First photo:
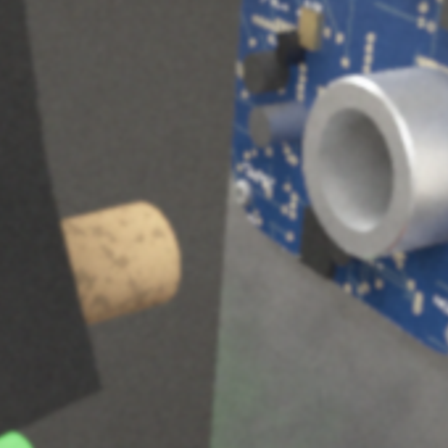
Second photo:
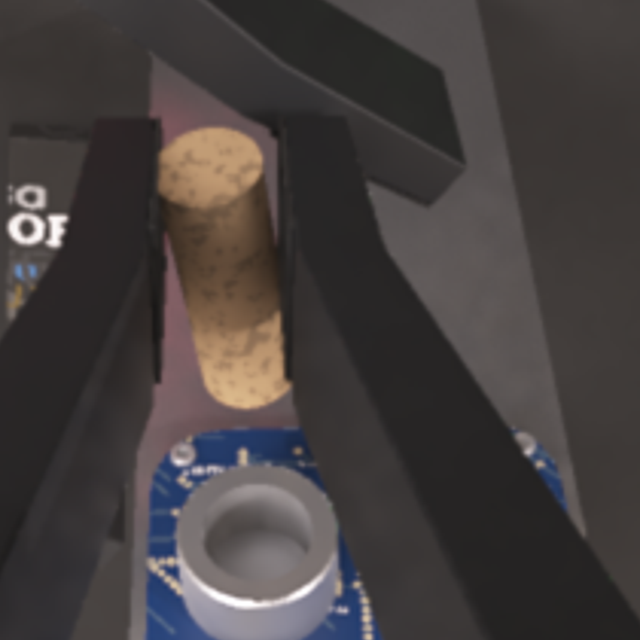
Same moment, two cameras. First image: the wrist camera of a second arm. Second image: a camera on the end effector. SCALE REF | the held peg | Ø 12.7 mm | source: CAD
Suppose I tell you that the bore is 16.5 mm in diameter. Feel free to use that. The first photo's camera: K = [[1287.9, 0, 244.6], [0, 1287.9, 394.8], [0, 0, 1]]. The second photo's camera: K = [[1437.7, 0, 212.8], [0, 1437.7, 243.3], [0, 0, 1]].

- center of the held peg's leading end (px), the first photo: (149, 253)
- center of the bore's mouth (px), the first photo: (354, 169)
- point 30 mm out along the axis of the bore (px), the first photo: (163, 207)
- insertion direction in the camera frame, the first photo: [0.83, -0.24, 0.50]
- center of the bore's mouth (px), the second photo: (256, 531)
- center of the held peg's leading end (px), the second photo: (249, 368)
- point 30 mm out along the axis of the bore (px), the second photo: (251, 412)
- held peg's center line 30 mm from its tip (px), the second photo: (218, 220)
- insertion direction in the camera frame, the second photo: [0.05, 0.68, 0.74]
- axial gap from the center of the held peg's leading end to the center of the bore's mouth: 31.8 mm
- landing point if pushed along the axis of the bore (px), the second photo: (255, 497)
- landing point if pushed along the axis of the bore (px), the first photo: (349, 210)
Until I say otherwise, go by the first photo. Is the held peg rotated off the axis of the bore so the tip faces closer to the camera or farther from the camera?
farther
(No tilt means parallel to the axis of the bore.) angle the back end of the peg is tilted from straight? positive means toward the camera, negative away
+5°
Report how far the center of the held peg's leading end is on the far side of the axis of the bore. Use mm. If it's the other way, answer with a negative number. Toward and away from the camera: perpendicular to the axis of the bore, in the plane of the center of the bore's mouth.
2.7
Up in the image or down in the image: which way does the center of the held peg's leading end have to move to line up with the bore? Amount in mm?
up, 5.2 mm
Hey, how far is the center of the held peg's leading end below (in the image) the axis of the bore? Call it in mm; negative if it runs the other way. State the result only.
5.2
